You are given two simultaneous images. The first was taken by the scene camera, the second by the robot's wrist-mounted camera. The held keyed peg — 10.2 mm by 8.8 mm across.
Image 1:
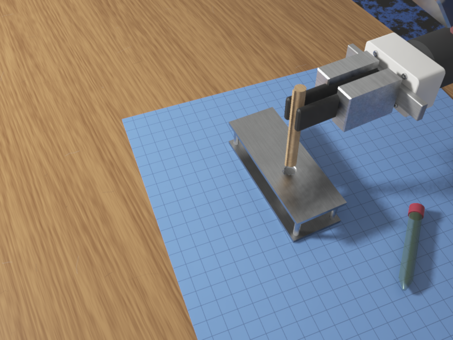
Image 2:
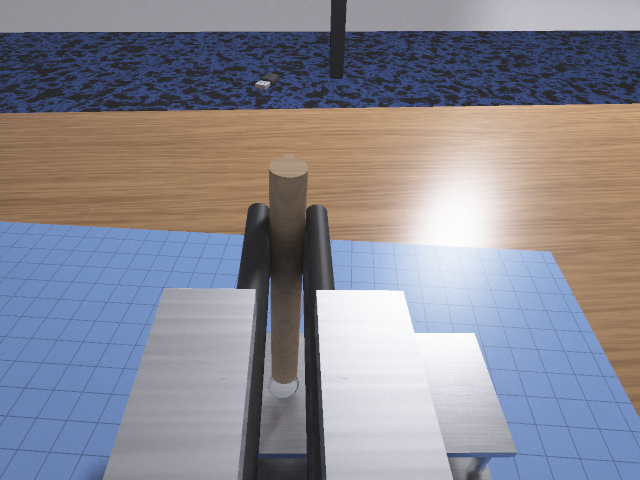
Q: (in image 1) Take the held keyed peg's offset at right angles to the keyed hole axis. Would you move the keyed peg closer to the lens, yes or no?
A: Yes

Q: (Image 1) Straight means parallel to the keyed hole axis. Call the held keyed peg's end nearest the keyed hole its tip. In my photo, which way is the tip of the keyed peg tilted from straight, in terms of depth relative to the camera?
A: Toward the camera

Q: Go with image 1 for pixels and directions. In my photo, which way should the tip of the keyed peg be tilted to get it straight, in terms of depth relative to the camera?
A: Away from the camera

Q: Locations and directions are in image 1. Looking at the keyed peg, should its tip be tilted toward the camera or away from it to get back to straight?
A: away
